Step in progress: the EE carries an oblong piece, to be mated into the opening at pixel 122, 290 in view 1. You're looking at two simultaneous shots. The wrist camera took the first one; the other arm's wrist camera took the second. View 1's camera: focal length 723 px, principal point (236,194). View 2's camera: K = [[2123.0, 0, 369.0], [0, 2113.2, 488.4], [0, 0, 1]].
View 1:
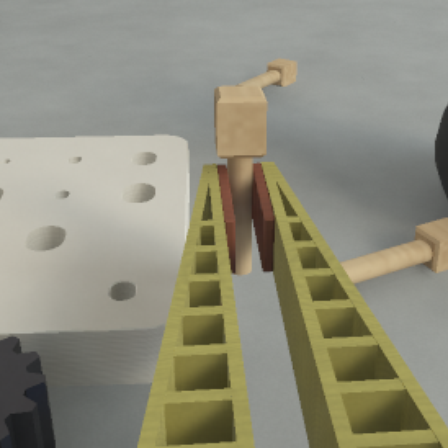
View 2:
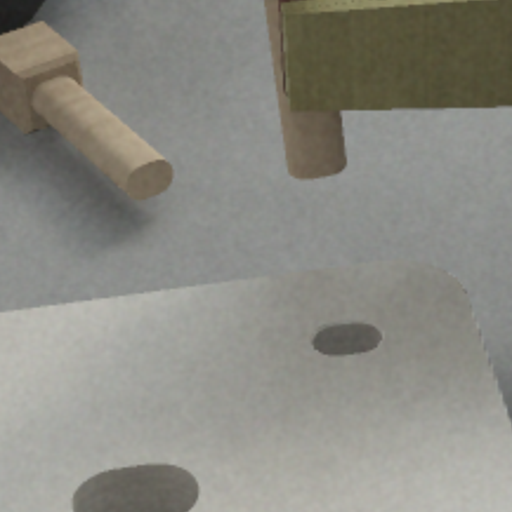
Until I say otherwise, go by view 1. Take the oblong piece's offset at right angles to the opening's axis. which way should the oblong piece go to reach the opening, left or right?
left

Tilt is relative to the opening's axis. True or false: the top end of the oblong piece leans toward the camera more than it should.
False

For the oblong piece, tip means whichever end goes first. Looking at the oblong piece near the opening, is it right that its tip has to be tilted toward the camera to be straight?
No
